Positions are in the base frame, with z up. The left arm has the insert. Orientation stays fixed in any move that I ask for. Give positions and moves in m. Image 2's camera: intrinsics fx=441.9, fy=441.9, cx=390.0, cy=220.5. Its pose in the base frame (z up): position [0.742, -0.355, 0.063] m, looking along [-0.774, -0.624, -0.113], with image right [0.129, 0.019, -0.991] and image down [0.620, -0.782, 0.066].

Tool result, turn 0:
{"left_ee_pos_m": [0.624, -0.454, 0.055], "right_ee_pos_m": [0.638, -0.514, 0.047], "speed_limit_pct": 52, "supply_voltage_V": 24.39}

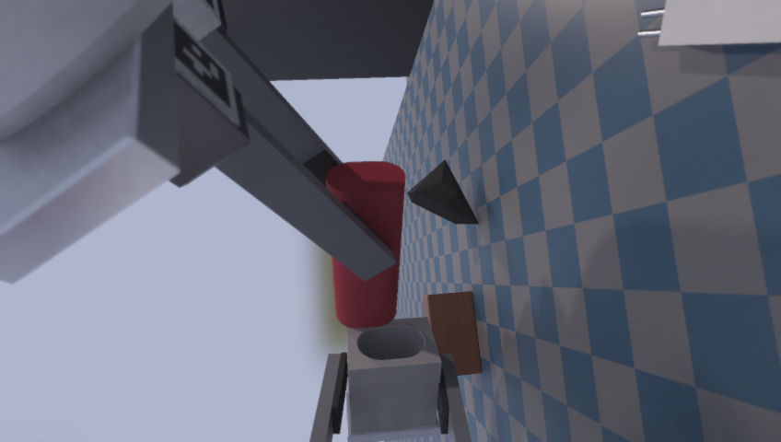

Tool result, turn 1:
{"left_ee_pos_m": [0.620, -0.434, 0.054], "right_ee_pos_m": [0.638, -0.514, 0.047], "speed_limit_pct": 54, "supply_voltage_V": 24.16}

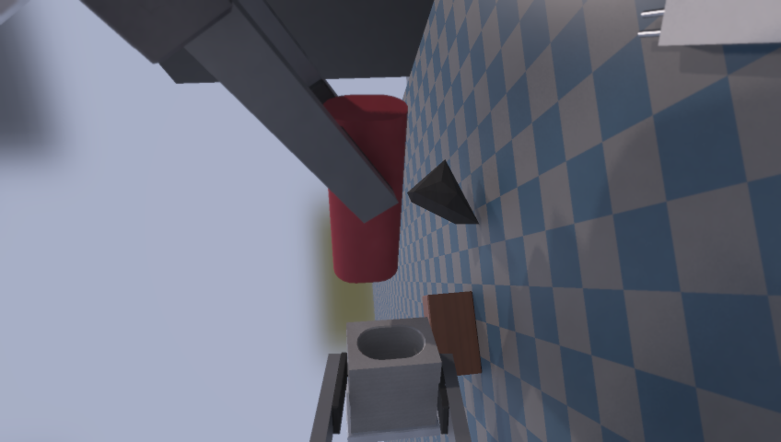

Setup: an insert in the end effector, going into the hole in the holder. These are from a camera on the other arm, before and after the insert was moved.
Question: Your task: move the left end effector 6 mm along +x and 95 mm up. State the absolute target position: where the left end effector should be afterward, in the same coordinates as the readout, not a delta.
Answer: [0.626, -0.434, 0.149]
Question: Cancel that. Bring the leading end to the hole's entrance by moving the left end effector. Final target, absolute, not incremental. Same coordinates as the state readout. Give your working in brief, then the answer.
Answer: Now at [0.620, -0.434, 0.054]
Move by [0.021, -0.020, -0.007]
x: 0.620 + 0.021 = 0.641
y: -0.434 - 0.020 = -0.454
z: 0.054 - 0.007 = 0.047
=> [0.641, -0.454, 0.047]
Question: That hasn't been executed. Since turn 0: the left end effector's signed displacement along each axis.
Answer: [-0.004, 0.020, -0.001]
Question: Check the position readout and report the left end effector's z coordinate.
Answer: 0.054
